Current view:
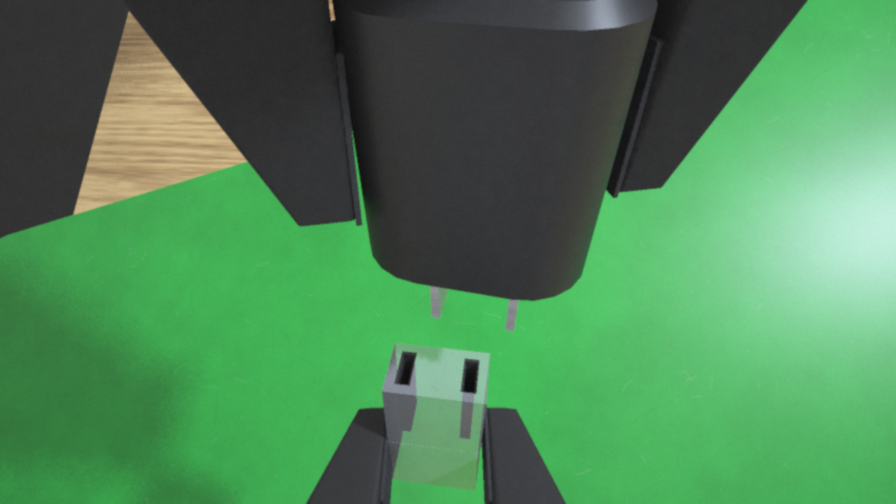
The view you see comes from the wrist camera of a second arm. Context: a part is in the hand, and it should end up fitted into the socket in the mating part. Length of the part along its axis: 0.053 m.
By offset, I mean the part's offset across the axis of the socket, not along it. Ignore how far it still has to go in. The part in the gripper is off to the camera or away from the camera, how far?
Away from the camera, 1.3 mm.
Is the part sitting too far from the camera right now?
Yes
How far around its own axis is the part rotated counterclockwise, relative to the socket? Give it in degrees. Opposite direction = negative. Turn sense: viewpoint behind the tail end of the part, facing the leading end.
-5.6
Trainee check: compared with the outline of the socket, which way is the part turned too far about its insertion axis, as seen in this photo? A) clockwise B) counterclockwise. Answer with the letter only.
A
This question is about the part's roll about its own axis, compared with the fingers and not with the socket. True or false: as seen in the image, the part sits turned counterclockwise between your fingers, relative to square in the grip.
False
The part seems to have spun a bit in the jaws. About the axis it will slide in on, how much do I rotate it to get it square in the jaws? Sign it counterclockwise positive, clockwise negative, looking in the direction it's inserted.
25.6°
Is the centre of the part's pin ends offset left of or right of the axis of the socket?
Right
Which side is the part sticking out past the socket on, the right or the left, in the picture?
right
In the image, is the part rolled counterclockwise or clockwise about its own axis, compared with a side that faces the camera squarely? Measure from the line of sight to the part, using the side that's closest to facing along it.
Clockwise
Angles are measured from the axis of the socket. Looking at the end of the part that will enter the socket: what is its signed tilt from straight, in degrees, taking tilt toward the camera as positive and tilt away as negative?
-3.5°
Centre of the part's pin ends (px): [475, 311]
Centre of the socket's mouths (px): [437, 371]
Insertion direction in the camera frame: [-0.02, 0.77, 0.64]
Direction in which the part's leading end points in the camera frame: [0.00, 0.73, 0.69]
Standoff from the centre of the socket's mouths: 16.2 mm
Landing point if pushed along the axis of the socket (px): [470, 367]
